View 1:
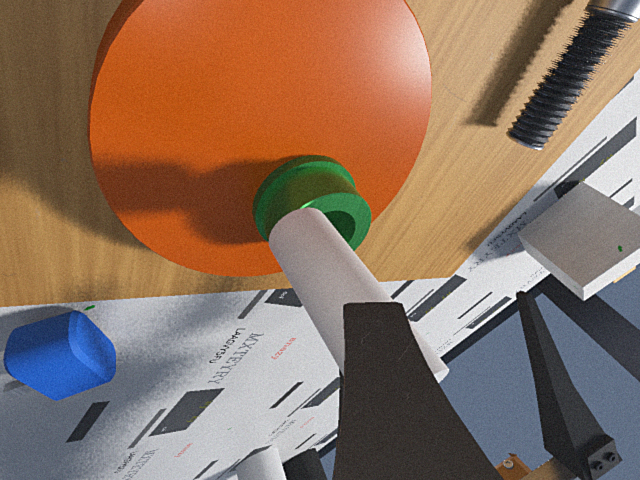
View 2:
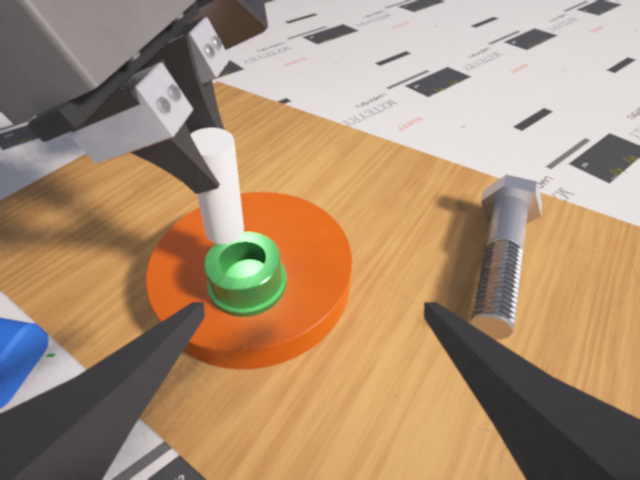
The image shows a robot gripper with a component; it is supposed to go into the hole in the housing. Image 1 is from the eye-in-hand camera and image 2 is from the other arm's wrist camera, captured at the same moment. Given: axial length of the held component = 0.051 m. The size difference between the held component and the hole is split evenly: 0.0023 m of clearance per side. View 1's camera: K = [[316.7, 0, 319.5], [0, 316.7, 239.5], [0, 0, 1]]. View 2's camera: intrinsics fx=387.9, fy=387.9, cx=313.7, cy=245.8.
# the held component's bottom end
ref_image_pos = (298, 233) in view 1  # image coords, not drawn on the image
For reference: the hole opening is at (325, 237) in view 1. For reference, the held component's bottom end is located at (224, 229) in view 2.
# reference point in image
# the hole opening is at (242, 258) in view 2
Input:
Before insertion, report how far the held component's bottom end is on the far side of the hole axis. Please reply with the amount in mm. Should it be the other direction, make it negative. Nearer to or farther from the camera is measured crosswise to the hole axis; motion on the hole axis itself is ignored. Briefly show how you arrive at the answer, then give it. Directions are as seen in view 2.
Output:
View 2: tip at (224, 229), hole at (242, 258)
View 1: tip at (298, 233), hole at (325, 237)
Let g be the gap along the axis, d the offset away from view 2's camera, and s the offset to the right in view 2
s ≈ -4.8 mm
In view 2 it looks 16.0 mm out along the axis: 0.66 g + 0.75 d + 0.01 s = 16.0
In view 1 it looks -5.3 mm out along the axis: 0.78 g - 0.62 d - 0.06 s = -5.3
Solving: g = 5.8 mm, d = 16.3 mm
Final answer: 16.3
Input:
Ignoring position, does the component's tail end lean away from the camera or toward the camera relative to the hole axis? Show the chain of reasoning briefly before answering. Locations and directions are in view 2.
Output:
If it were straight, the component would be seen about 46° from end-on
It's seen about 44° from end-on
Its tail end leans 46 - 44 = 2° toward the camera, so its tip points away from the camera
Final answer: Toward
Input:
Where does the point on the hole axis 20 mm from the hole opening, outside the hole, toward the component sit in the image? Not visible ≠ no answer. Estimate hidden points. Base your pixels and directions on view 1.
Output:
(353, 280)
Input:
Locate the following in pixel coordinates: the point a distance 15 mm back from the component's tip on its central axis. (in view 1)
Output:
(322, 269)
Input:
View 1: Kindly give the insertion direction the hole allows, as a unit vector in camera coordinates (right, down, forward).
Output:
[-0.40, -0.67, 0.62]
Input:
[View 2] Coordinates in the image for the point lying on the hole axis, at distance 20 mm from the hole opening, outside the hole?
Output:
(235, 229)
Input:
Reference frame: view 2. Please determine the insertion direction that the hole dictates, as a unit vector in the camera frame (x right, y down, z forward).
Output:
[0.02, 0.67, 0.74]
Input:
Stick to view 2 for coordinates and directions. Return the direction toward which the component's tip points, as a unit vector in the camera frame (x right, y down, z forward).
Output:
[-0.06, 0.65, 0.75]
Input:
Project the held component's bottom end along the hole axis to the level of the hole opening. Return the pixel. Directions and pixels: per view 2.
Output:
(226, 237)
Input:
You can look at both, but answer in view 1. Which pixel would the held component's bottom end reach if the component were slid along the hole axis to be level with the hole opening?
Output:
(291, 221)
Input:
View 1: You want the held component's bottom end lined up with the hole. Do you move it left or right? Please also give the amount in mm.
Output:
6.9 mm right
